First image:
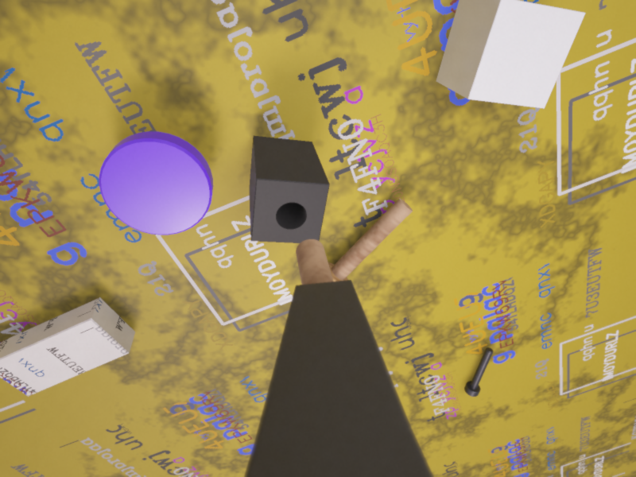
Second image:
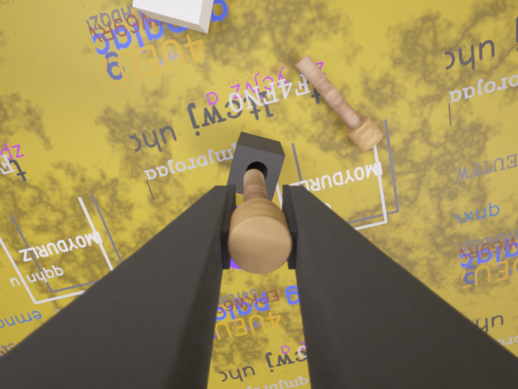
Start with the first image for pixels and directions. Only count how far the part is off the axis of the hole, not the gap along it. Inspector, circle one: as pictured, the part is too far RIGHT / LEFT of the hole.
Right

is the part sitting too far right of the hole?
yes

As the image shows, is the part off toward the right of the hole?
Yes

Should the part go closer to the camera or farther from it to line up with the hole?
Farther

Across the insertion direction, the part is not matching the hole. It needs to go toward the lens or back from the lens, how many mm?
Back from the lens, 1.1 mm.
